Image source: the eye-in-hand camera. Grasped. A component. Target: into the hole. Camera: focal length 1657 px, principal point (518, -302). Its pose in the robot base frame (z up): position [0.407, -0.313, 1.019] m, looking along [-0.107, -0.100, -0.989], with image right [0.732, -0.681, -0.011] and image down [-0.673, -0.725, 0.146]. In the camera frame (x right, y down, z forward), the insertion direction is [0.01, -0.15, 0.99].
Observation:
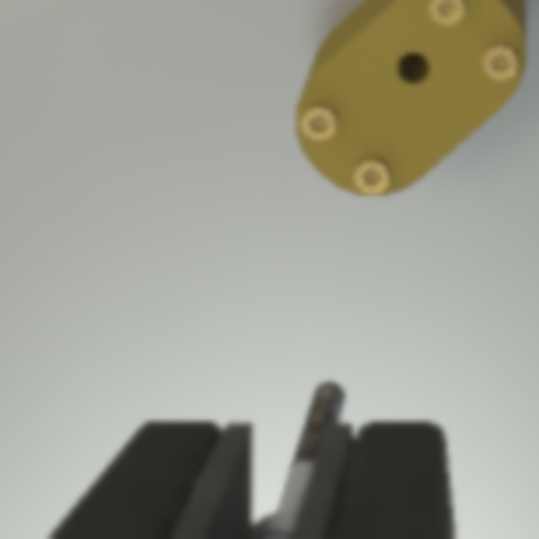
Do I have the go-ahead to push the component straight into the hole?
Not yet. Tilt the component's rear end 2.7 degrees to the right, pivoting on its tip. Shift the component 1.6 mm to the right. Then slide it straight in.
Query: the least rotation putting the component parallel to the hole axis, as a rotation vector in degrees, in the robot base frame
[2, 2, 0]
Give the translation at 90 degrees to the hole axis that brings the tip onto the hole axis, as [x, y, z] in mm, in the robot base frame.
[1.0, -1.2, 0.0]
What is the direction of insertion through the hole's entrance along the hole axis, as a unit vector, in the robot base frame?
[0.00, 0.00, -1.00]
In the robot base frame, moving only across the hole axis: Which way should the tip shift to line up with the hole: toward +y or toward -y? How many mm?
-y, 1.2 mm
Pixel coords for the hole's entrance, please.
(413, 68)
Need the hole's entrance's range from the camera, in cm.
23.1 cm
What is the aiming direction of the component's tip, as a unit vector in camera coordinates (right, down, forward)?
[0.06, -0.15, 0.99]
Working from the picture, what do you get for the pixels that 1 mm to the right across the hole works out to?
7.4
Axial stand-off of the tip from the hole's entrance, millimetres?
79.3 mm
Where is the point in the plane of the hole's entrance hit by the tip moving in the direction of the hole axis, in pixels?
(401, 67)
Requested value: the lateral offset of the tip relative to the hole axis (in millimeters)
1.6 mm
